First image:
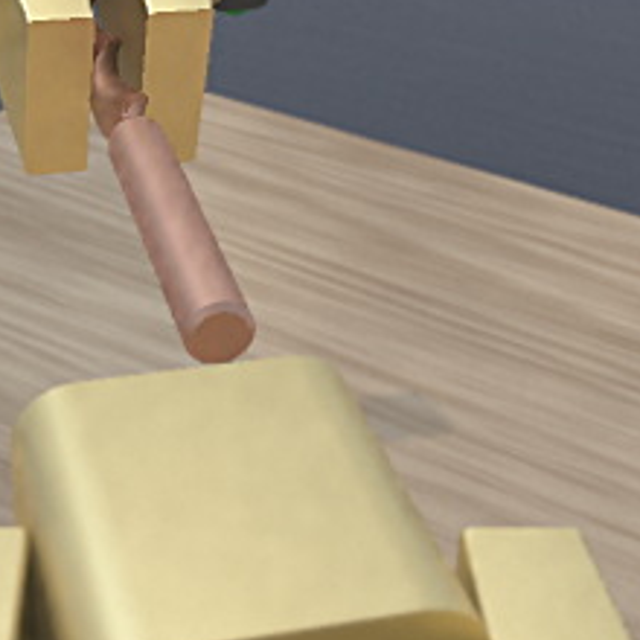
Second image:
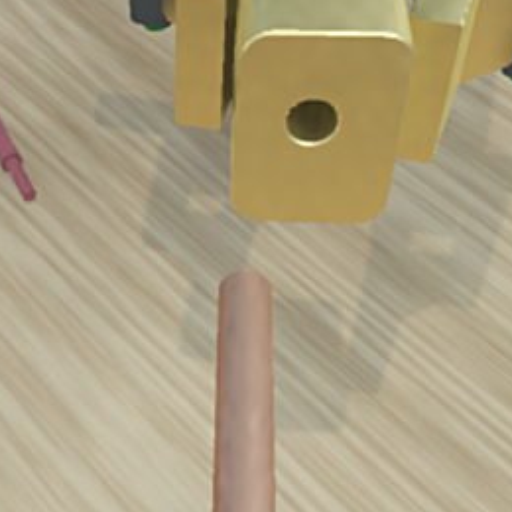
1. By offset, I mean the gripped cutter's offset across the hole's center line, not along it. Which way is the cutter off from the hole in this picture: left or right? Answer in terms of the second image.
left
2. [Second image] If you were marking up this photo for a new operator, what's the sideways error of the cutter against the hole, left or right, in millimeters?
Left, 9.7 mm
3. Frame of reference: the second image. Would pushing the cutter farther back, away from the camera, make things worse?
Yes
